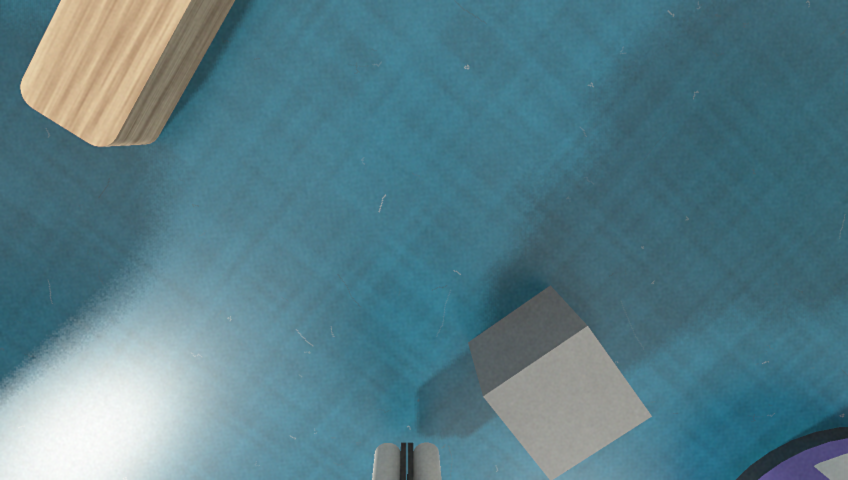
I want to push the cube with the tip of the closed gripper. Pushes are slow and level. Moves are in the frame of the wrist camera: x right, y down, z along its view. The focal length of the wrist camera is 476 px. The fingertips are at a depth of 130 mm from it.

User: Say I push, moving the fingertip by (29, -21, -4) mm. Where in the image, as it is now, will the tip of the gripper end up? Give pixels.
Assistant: (515, 397)

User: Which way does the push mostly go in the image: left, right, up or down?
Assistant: right

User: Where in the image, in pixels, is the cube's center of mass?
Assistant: (550, 375)

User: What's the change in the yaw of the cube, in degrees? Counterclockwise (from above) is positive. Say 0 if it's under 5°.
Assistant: 0
